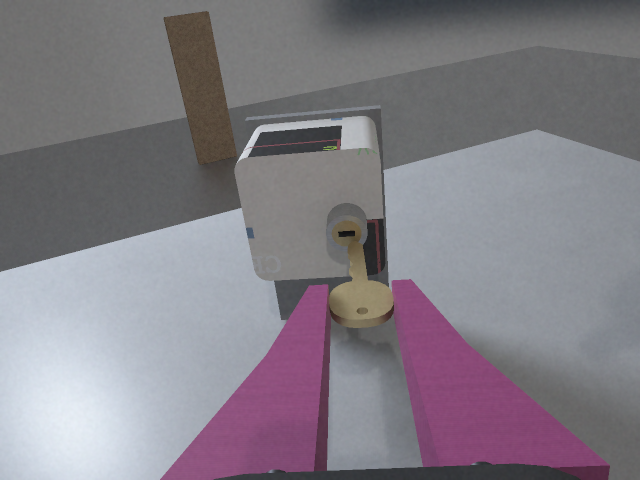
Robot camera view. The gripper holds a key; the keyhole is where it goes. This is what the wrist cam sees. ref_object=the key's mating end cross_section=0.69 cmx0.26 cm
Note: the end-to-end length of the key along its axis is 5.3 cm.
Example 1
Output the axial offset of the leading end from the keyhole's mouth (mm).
1.5 mm

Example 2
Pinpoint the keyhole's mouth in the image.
(346, 233)

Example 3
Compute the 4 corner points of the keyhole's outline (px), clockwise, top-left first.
(338, 231), (354, 230), (355, 236), (338, 237)

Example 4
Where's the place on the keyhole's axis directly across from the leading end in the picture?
(346, 235)

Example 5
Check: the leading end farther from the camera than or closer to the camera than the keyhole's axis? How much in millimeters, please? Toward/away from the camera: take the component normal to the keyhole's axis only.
Farther, 4.1 mm

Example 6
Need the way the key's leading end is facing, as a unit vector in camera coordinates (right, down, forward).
[0.00, -0.50, 0.87]

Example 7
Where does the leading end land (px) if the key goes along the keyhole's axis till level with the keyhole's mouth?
(354, 242)

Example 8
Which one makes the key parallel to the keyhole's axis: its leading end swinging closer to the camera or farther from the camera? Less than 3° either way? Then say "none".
none

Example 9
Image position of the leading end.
(354, 243)

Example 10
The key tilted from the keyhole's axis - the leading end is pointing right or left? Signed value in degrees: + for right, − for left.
-3.2

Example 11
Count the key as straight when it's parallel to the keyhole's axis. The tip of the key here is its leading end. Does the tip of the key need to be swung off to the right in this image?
Yes.
